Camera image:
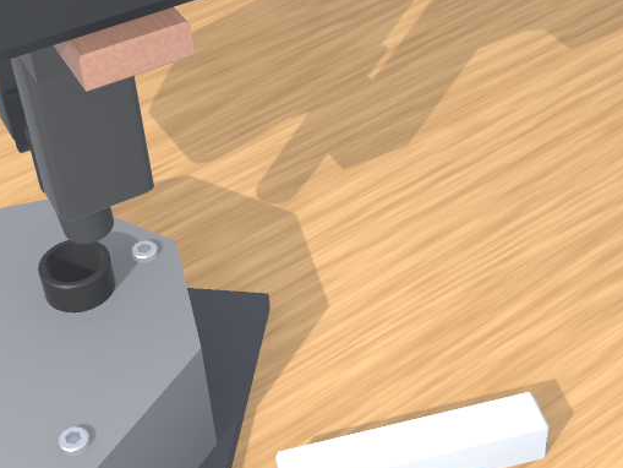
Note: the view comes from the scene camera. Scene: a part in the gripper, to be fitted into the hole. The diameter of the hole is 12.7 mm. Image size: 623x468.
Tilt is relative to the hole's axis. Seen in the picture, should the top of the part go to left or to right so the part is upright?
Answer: right

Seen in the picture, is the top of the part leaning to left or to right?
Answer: left

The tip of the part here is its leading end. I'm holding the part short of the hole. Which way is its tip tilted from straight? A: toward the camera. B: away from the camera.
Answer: B

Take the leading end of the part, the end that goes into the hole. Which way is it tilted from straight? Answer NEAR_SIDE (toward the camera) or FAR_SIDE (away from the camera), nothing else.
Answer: FAR_SIDE

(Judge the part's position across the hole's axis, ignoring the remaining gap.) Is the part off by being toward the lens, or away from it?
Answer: Away from the lens, 1 mm.

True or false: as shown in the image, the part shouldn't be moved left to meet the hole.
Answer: False
